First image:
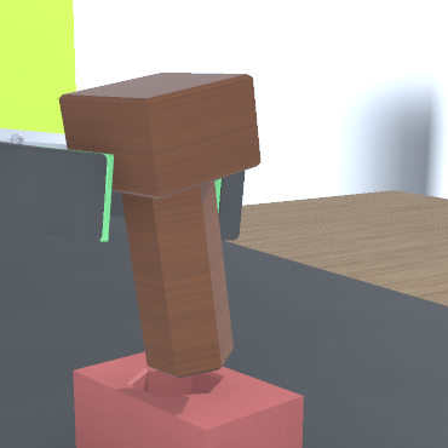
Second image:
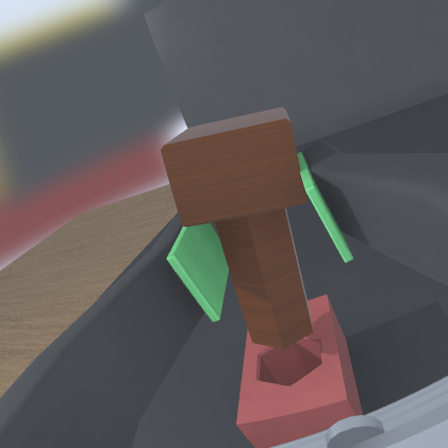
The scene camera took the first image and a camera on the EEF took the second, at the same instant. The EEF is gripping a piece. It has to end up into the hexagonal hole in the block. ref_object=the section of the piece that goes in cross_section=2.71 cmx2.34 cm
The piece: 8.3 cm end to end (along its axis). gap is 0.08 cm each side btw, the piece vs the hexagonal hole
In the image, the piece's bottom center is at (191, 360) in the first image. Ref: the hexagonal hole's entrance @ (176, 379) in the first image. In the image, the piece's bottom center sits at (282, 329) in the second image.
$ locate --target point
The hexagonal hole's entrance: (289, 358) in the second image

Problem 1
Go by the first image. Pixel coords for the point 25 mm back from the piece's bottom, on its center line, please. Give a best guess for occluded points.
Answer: (181, 283)
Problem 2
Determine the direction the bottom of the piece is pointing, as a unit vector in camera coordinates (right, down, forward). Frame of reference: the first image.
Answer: [0.11, 0.93, 0.35]
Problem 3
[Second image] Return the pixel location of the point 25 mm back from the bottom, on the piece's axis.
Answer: (268, 278)
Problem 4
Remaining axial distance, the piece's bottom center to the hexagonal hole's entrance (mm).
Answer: 9 mm
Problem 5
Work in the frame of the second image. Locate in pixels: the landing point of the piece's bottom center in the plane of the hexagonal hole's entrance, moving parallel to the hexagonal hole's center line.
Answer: (290, 344)
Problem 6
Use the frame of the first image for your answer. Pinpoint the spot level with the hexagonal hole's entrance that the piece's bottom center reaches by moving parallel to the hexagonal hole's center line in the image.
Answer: (191, 387)
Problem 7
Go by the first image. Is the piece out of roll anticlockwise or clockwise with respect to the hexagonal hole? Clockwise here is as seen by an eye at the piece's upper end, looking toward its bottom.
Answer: Anticlockwise
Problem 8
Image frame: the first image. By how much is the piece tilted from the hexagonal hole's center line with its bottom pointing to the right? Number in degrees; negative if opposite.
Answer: 6.7
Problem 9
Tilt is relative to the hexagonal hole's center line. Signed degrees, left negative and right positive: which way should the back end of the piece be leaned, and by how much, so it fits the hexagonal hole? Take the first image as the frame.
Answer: +6.7°
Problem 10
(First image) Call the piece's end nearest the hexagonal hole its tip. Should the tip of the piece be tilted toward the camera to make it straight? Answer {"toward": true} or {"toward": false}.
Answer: {"toward": true}
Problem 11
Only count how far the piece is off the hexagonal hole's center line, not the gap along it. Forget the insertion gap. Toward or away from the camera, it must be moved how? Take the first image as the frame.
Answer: Away from the camera
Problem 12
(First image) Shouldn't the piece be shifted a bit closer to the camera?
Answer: No
